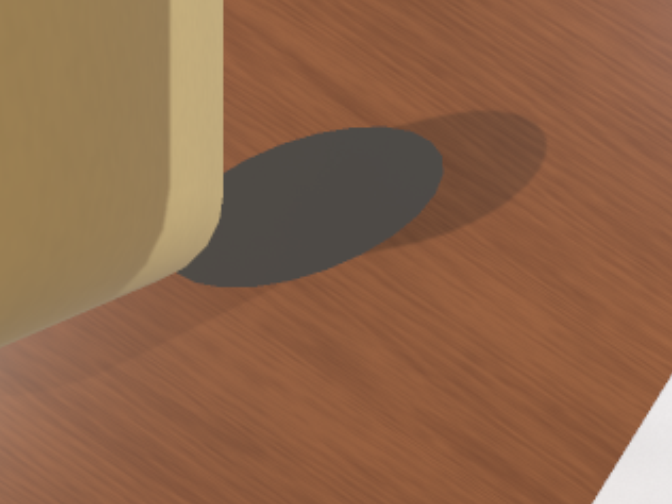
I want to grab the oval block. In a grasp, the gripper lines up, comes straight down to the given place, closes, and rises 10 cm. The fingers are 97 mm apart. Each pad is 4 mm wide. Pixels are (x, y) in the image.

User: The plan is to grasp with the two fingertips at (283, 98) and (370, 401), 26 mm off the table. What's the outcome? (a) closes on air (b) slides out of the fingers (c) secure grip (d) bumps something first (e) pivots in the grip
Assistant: c
